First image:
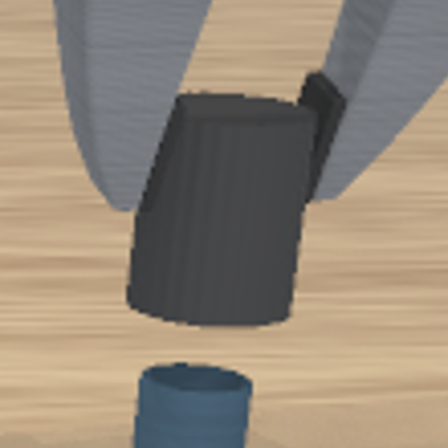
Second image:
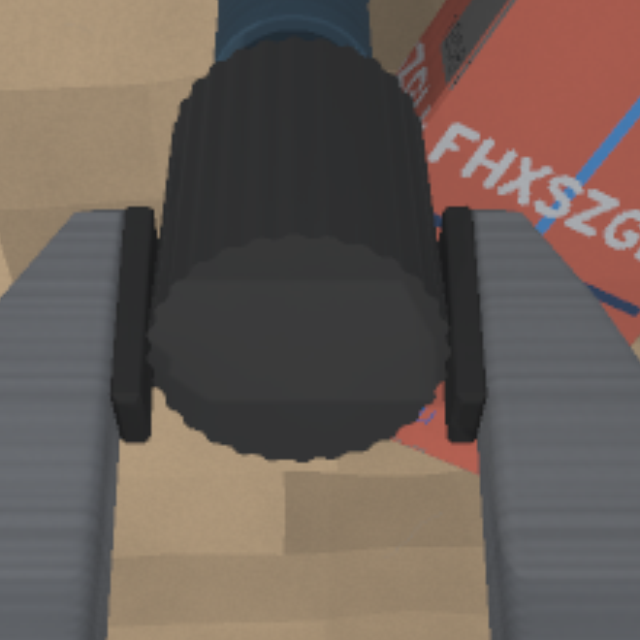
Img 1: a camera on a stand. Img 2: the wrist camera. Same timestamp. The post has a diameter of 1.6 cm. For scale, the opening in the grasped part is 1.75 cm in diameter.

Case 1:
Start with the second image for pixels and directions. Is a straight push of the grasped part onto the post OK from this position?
Yes. It's lined up and straight, so push it straight on.
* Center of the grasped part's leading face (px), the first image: (207, 307)
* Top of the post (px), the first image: (196, 377)
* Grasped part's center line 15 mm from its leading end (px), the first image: (220, 204)
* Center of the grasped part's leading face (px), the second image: (297, 147)
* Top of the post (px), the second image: (292, 88)
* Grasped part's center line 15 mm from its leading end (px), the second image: (298, 246)
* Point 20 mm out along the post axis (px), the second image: (292, 209)
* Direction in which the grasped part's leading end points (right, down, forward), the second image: [0.00, -0.59, 0.80]
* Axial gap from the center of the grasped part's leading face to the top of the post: 10 mm
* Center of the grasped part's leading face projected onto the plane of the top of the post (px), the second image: (297, 88)
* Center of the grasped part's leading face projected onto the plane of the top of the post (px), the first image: (199, 377)
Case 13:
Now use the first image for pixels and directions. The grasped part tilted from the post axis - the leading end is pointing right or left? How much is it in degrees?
0 degrees
